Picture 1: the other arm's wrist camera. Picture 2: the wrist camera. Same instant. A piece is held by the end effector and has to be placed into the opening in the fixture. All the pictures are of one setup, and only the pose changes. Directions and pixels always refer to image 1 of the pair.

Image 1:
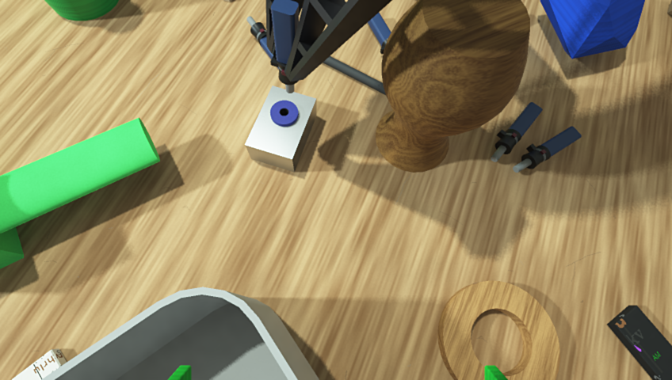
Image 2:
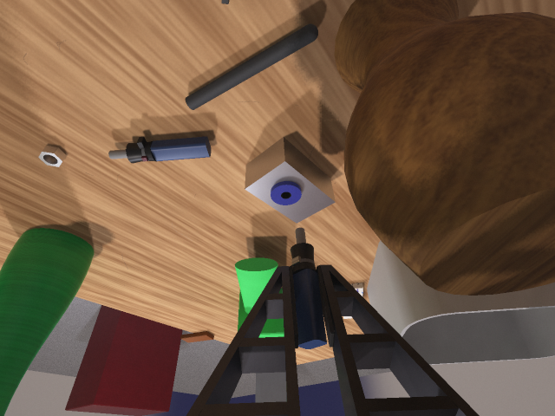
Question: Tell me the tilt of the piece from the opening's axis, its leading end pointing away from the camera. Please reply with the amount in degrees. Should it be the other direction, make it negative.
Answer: 0

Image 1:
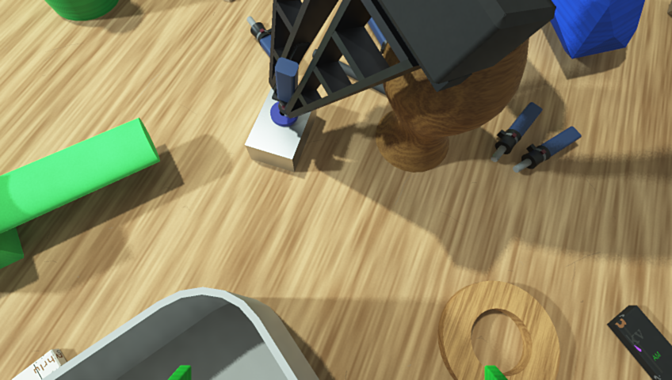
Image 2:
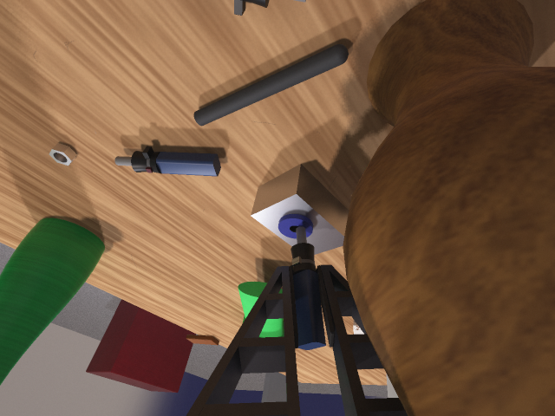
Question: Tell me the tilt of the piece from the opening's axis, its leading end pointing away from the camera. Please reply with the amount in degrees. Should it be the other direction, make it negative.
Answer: 10

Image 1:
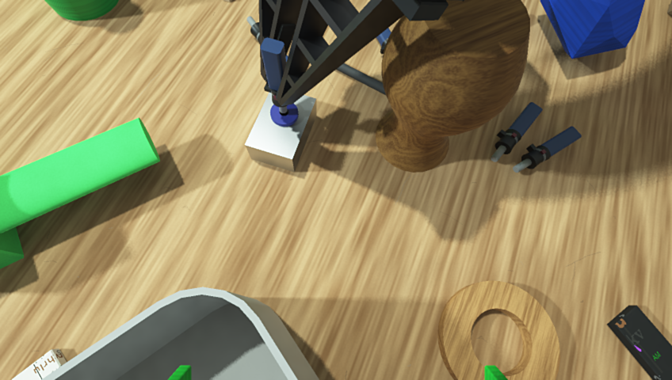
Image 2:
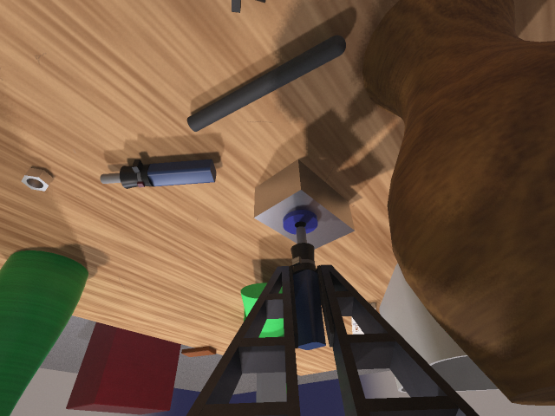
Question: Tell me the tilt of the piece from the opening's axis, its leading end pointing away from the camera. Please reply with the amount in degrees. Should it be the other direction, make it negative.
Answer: 0

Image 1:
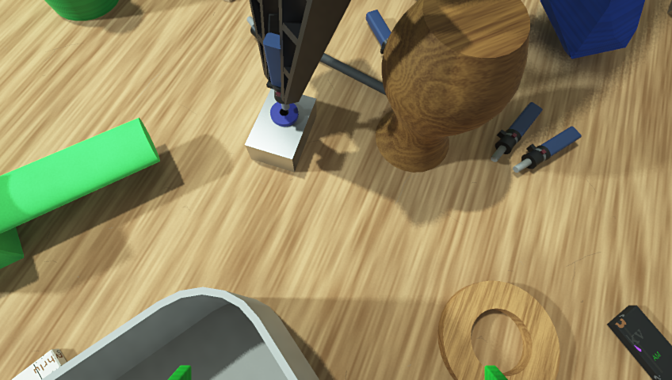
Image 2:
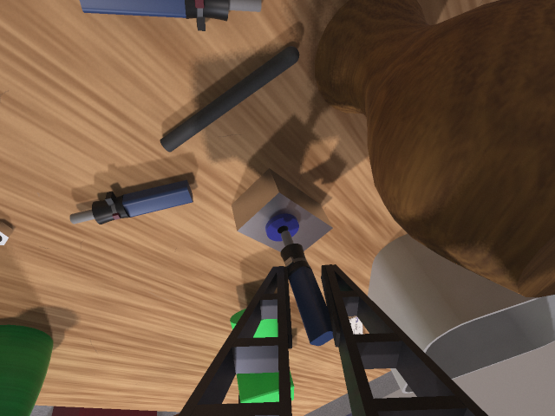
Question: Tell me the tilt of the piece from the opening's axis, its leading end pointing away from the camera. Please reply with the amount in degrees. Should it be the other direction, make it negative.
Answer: 0
